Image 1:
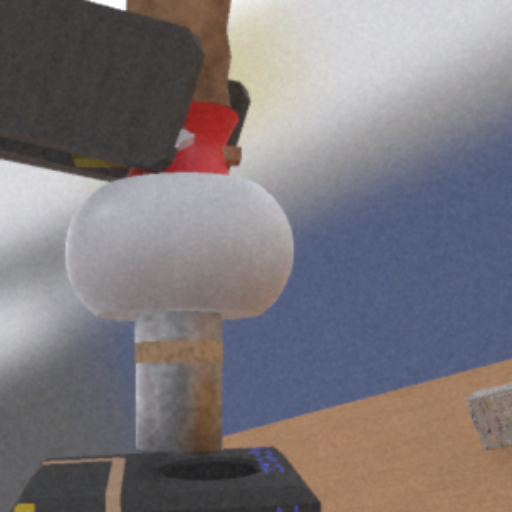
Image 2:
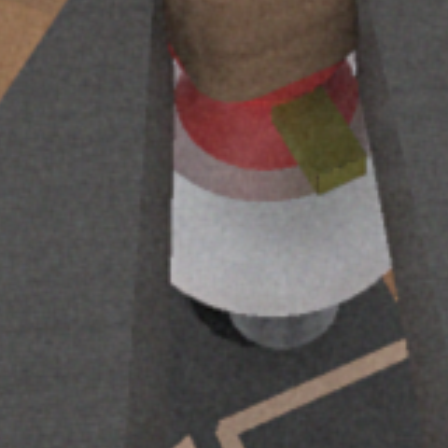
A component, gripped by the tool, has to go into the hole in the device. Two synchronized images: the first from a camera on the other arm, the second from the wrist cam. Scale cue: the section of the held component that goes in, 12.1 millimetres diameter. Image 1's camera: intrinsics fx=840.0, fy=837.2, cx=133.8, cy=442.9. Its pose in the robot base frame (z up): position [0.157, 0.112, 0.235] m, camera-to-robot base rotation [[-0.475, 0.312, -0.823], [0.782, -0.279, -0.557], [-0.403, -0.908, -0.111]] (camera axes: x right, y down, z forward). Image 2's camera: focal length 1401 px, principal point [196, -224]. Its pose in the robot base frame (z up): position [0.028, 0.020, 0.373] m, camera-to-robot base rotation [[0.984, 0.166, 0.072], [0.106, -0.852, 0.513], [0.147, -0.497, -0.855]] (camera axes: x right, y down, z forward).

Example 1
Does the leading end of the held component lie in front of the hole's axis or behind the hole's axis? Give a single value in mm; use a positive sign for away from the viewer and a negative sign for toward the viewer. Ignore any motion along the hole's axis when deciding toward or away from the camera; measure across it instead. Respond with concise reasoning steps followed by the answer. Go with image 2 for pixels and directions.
Image 2: tip at [282, 297], hole at [250, 282]
Image 1: tip at [179, 451], hole at [210, 468]
Let g be the gap along the axis, d the offset away from image 2's camera, and s the offset to the right in image 2
s ≈ 3.7 mm
In image 2 it looks -0.9 mm out along the axis: 0.51 g + 0.86 d - 0.02 s = -0.9
In image 1 it looks 2.5 mm out along the axis: 0.98 g - 0.12 d - 0.19 s = 2.5
Solving: g = 2.9 mm, d = -2.7 mm
So: -2.7
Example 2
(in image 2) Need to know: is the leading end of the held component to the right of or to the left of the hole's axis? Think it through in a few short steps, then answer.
Tip at [282, 297], hole at [250, 282]
Gap along the axis ≈ 3.0 mm
Pushed straight in, it lands at [279, 311]
Its miss has a component of 33.9 px to the right
Scale that way ≈ 9.2 px/mm
Offset = 33.9 / 9.2 = 3.7 mm
So: Right
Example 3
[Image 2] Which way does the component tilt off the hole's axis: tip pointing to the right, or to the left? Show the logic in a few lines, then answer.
Tip at [282, 297]
30 mm back along its center line: [269, 129]
If it were straight, that would be at [311, 126]
The difference has a component of 41.1 px to the left
At about 10.76 px/mm, that's 41.1 / 10.76 = 3.8 mm
Its rear end leans asin(3.8 / 30) = 7° that way, so its tip points to the right
So: Right
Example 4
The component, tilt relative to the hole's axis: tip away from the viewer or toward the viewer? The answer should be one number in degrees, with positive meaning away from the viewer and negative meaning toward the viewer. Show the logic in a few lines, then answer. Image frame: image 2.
If it were straight, the component would be seen about 31° from end-on
It's seen about 29° from end-on
Its rear end leans 31 - 29 = 2° toward the viewer, so its tip points away from the viewer
So: 2
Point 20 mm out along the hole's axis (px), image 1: [204, 327]
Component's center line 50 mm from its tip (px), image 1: [177, 87]
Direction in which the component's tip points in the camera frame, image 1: [0.01, 1.00, 0.07]
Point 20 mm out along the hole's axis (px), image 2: [264, 175]
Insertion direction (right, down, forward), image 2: [-0.05, 0.77, 0.64]
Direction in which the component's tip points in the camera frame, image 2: [0.08, 0.76, 0.64]
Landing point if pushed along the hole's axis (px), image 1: [180, 471]
